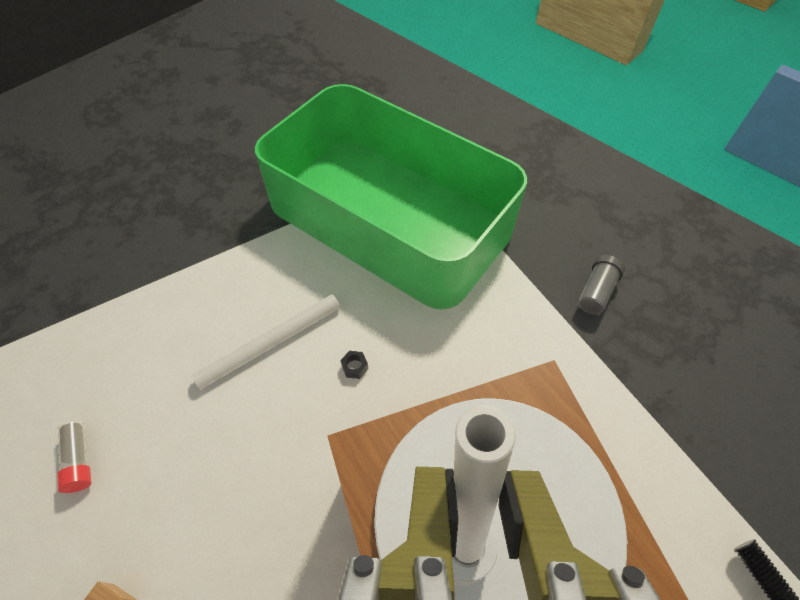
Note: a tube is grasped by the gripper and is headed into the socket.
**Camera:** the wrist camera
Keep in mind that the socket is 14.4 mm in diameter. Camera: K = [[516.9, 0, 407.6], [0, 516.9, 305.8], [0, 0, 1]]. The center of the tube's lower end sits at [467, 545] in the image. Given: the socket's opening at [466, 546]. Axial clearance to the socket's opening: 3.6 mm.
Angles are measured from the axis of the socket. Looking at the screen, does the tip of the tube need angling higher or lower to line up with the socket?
Higher

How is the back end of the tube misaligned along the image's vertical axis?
Tilted up

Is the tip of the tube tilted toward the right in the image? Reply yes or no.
yes

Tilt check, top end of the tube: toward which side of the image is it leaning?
Left

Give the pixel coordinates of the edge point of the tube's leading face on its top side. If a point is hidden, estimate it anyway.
[466, 528]

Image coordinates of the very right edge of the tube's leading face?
[483, 544]

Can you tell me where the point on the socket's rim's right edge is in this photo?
[483, 546]

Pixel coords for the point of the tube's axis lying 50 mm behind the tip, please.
[472, 516]

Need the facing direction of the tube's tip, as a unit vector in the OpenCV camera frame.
[0.06, 0.58, 0.81]

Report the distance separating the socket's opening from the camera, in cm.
25.0 cm

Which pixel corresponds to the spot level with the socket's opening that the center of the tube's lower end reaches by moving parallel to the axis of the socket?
[466, 546]

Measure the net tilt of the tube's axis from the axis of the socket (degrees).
5 degrees
